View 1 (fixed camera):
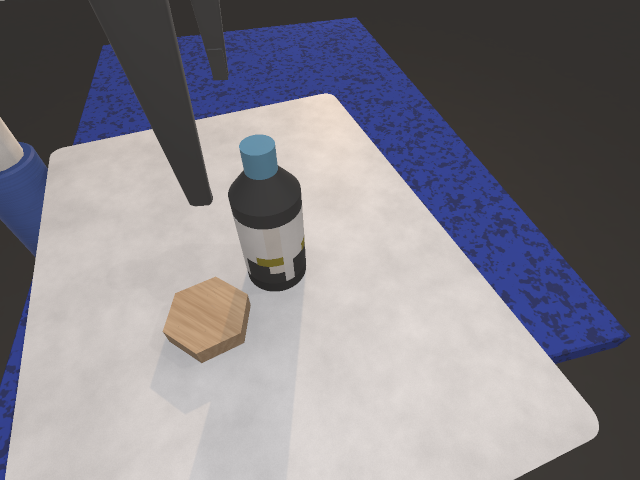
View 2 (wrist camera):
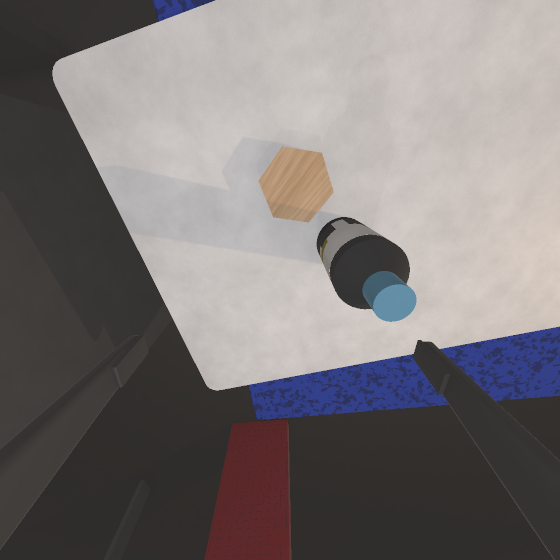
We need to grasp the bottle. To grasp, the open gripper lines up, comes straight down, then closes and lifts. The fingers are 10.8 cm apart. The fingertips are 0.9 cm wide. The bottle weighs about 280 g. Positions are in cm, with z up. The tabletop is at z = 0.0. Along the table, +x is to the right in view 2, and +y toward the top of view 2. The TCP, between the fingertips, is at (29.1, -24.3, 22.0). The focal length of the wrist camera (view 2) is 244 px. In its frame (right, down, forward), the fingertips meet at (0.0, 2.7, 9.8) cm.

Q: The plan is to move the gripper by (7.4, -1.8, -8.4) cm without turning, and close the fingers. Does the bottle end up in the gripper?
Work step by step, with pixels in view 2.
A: Open fingertips: (308, 292) and (453, 294)
Their height above the table: 13.6 cm
Way in: clear.
The fingers overlap it by 2.2 cm from their tips.
Width at the pads: 2.7 cm
Once gripped, the pads press on it head-on.
Weight: about 280 g
Center of mass: (356, 259), 0.3 cm horizontally from the middle of where it's gripped
The pads can hold that.
Answer: Yes.
